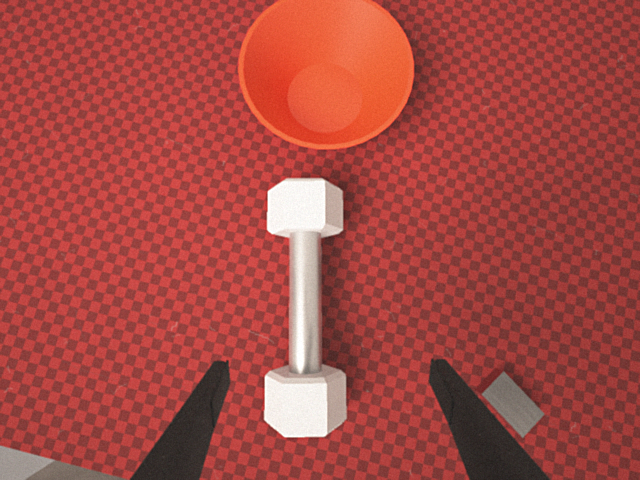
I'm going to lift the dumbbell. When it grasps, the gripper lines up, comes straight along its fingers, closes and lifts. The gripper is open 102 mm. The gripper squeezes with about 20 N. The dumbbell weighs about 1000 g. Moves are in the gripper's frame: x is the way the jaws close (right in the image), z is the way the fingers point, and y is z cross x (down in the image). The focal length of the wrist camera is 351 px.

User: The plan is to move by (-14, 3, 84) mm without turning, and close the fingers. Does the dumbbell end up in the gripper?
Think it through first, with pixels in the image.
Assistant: Open fingertips: (237, 301) and (374, 300)
Their height above the table: 25 mm
Way in: clear.
The fingers overlap it by 17 mm from their tips.
Width at the pads: 23 mm
Once gripped, the pads press on it head-on.
Weight: about 1000 g
Center of mass: (305, 300)
The pads can hold that.
Answer: Yes
